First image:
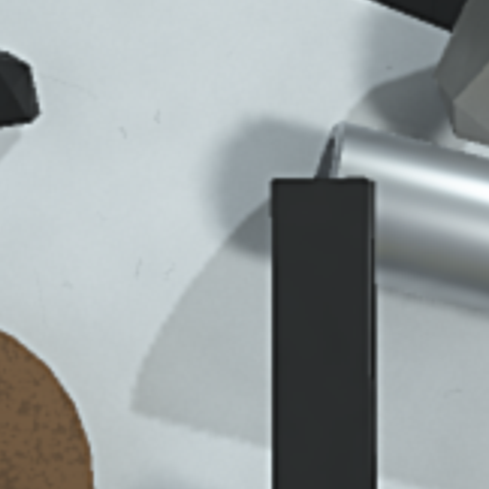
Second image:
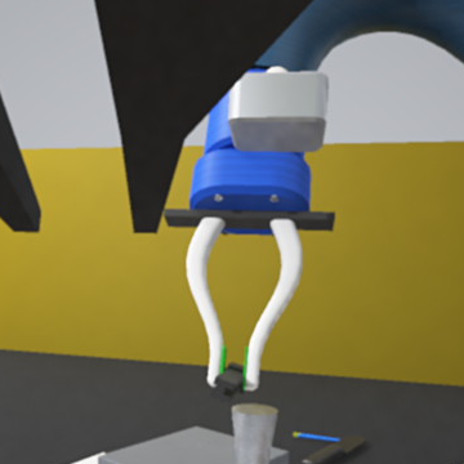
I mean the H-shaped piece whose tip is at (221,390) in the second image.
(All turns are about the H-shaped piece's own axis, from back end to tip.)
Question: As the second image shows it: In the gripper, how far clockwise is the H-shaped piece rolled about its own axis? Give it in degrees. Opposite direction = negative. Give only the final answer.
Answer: 16

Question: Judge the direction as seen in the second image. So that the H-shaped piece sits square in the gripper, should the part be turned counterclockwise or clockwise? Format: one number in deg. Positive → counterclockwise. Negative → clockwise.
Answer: 16

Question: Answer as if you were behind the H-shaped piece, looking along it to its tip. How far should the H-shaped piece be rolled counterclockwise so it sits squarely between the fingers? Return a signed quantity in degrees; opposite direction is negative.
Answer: -16

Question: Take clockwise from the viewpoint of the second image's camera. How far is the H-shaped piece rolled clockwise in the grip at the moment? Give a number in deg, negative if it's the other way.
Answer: 16
